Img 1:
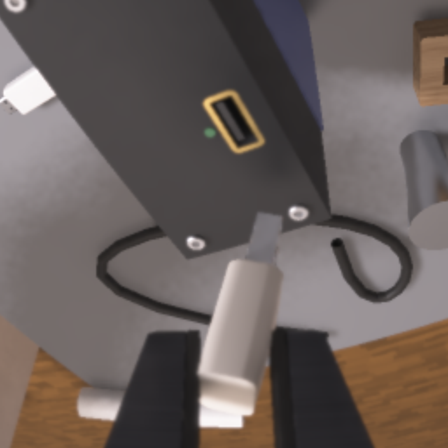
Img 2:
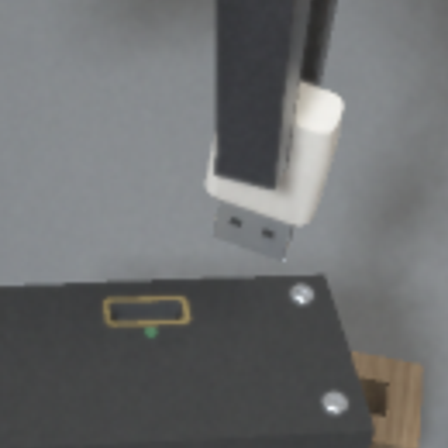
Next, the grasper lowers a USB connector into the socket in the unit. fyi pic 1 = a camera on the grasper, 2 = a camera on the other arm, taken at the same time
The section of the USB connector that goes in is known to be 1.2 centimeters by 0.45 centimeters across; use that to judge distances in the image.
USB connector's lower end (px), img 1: [268, 233]
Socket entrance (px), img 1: [234, 122]
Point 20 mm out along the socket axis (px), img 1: [229, 197]
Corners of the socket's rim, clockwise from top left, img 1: [208, 103], [231, 94], [259, 141], [237, 149]
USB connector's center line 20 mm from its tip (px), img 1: [245, 326]
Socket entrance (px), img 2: [146, 311]
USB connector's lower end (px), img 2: [250, 239]
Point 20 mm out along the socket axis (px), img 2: [155, 218]
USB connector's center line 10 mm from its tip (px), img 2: [260, 200]
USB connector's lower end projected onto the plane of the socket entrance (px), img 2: [239, 307]
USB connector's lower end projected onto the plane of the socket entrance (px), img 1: [268, 178]
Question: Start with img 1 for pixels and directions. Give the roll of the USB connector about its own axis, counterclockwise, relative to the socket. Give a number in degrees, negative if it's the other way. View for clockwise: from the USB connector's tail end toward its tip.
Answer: -27
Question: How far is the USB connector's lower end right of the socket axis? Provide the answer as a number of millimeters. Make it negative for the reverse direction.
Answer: 7.0
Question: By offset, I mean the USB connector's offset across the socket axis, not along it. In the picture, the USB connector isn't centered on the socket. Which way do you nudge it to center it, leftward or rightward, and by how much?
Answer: Leftward, 7.0 mm
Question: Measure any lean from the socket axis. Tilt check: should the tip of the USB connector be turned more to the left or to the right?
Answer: left
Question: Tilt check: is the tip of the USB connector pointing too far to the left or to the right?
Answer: right
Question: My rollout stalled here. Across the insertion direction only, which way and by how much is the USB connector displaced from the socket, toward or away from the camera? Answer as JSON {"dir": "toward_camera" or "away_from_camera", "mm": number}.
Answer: {"dir": "away_from_camera", "mm": 14.1}
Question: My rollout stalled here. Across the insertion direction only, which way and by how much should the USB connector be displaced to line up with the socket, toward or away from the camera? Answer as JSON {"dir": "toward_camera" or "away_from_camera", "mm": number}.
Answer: {"dir": "toward_camera", "mm": 14.1}
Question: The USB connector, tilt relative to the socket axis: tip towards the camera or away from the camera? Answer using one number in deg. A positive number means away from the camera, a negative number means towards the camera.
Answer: -5
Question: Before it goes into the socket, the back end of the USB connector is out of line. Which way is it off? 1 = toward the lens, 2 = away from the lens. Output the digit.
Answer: 2
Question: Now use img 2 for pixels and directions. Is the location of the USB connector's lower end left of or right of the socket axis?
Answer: Right
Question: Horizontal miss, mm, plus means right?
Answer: 15.2 mm
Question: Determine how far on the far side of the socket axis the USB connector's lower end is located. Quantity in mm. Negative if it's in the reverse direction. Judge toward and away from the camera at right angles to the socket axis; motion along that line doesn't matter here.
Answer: 3.9
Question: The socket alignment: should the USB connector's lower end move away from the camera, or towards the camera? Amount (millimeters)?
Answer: 3.9 mm towards
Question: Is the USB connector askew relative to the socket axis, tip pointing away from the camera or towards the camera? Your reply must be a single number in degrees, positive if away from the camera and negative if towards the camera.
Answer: 11
